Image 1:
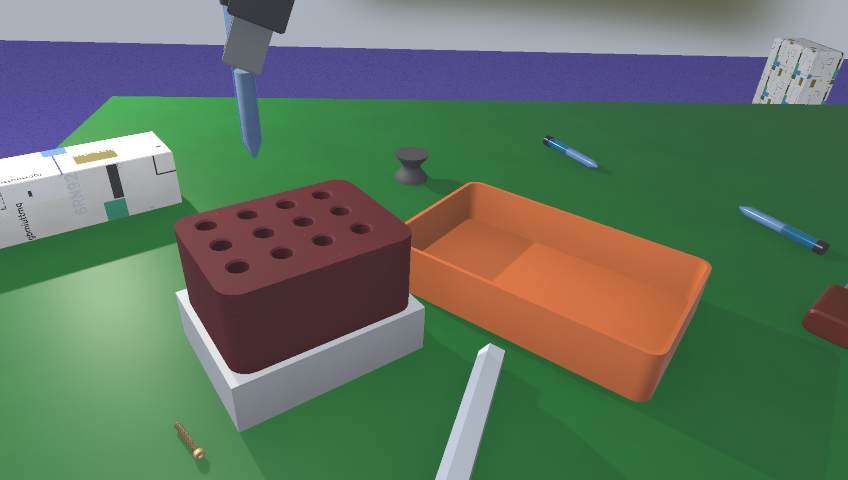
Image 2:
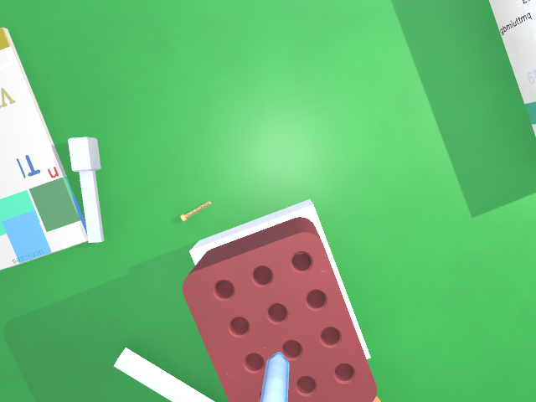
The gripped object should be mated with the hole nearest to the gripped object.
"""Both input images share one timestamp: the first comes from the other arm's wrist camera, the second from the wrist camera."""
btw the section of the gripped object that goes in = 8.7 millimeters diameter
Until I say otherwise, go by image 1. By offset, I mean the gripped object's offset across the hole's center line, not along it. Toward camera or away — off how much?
1 mm away from the camera.

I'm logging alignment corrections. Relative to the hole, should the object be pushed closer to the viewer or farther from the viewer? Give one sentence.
It should be pushed closer to the viewer.

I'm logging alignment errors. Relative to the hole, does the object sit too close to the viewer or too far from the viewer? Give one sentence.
It sits too far from the viewer.

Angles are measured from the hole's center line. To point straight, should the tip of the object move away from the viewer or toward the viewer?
toward

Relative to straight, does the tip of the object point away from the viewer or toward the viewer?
away

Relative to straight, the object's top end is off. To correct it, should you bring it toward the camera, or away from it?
away
